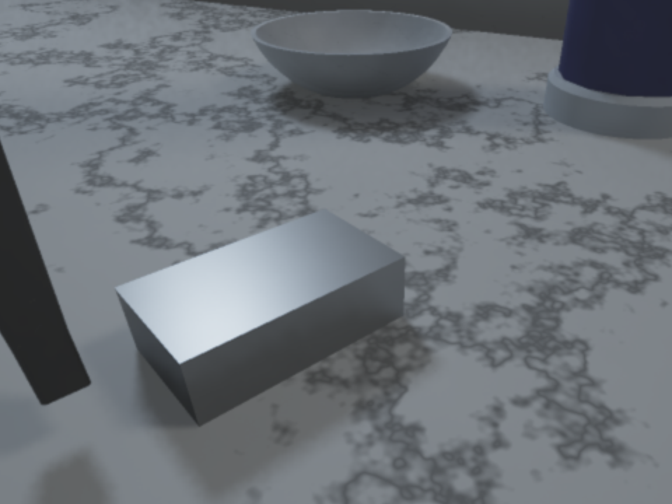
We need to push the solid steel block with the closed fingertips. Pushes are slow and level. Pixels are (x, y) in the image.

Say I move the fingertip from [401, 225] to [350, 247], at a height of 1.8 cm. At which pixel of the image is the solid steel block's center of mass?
[270, 302]

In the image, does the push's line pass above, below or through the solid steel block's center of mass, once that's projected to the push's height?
Through it

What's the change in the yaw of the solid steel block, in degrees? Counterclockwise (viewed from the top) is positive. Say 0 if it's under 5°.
0
